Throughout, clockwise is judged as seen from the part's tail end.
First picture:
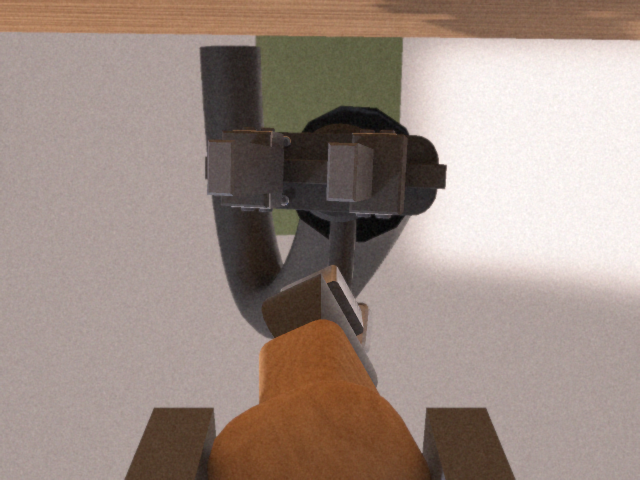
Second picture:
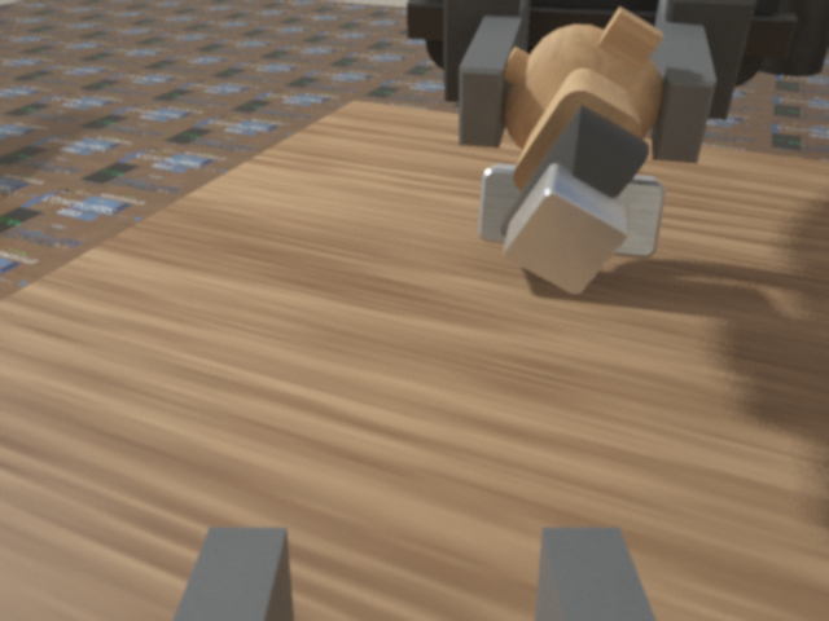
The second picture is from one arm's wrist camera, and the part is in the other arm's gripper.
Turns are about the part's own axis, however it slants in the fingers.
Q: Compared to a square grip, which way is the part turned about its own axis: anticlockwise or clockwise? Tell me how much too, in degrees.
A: anticlockwise, 27.1°
